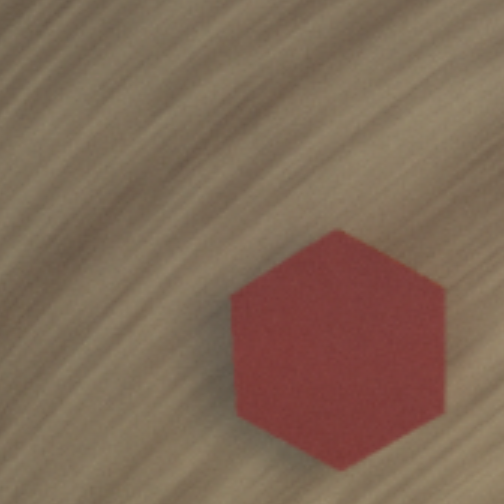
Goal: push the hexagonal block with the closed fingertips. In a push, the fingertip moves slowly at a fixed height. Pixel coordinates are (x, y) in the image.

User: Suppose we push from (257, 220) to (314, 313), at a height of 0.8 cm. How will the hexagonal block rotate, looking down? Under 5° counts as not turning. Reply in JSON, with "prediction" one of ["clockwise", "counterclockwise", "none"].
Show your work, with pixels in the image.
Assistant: In the image, it goes mostly down.
The center of mass is at (339, 350).
The push's line passes through the center of mass.
Pushing down, through the center of mass, slides it with almost no turn.
Answer: {"prediction": "none"}
